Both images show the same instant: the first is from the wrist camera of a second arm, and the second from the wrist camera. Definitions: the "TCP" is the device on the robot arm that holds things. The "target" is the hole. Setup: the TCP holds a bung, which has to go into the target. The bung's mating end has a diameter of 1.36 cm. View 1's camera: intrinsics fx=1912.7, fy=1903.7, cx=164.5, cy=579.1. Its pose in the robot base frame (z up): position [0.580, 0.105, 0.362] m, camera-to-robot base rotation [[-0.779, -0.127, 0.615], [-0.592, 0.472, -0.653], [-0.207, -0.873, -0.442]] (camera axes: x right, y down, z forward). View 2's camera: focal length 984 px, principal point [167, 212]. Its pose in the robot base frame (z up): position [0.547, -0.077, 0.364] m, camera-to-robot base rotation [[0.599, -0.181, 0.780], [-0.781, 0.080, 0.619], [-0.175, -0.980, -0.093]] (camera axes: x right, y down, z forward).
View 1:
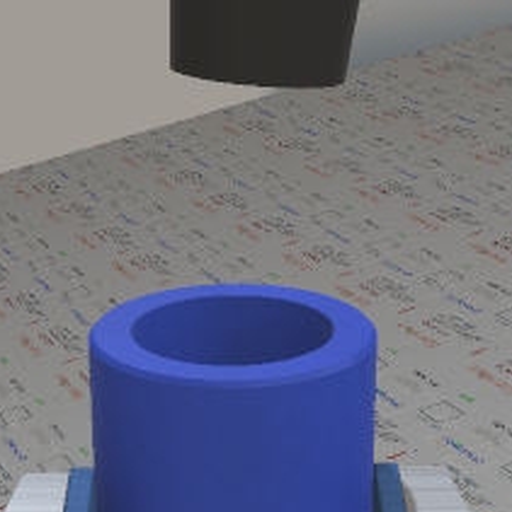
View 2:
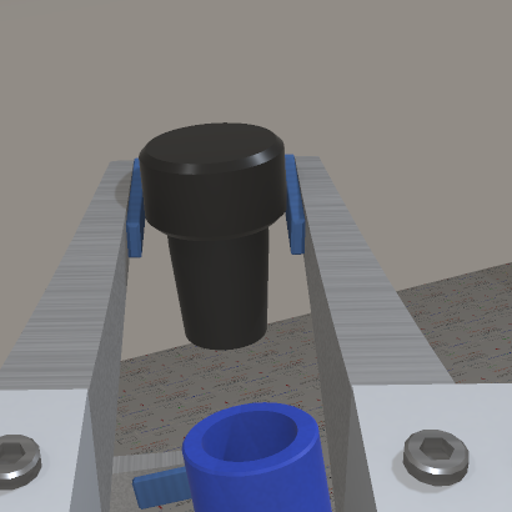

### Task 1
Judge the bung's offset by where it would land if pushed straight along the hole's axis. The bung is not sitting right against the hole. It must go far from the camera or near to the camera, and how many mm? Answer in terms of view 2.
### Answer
Far from the camera, by 2 mm.
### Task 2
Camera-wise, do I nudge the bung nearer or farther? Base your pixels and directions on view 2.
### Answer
farther
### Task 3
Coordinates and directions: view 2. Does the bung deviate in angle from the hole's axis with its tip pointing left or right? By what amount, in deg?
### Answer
5 degrees left
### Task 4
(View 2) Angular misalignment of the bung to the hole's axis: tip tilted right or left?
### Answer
left
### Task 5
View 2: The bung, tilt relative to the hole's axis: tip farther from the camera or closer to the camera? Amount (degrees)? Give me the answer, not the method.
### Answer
5 degrees farther
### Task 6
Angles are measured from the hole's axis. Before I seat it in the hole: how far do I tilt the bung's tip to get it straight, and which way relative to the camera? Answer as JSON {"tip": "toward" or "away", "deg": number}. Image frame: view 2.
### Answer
{"tip": "toward", "deg": 5}
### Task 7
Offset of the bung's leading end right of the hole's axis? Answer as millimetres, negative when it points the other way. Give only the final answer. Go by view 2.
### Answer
-1
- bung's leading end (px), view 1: [257, 74]
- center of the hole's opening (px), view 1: [232, 328]
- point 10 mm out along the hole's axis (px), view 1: [231, 190]
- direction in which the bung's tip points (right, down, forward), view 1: [-0.07, 0.92, 0.38]
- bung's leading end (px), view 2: [225, 329]
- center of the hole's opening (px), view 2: [249, 435]
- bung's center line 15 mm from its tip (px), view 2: [217, 231]
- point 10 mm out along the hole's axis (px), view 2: [237, 374]
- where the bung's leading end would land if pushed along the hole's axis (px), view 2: [246, 441]
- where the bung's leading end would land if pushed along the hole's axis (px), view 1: [257, 331]
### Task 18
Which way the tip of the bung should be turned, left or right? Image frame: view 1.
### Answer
It should be turned to the right.
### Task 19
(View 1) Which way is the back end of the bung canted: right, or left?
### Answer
It's canted right.
